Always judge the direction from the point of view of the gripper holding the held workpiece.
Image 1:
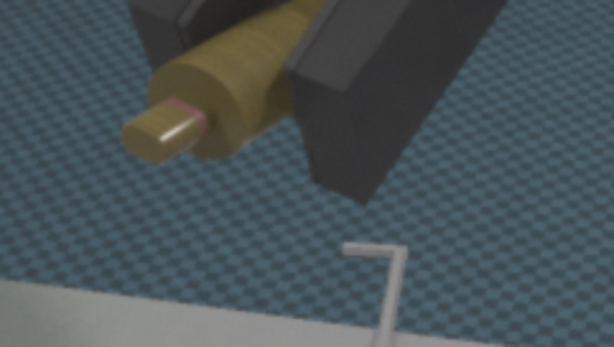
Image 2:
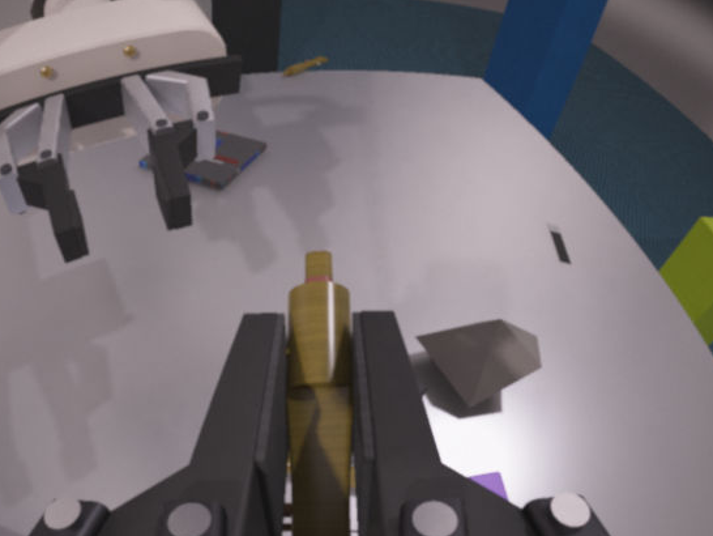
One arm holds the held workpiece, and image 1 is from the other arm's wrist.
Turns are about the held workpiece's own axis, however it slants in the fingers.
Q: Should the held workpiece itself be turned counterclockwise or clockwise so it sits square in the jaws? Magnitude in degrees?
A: 6° clockwise
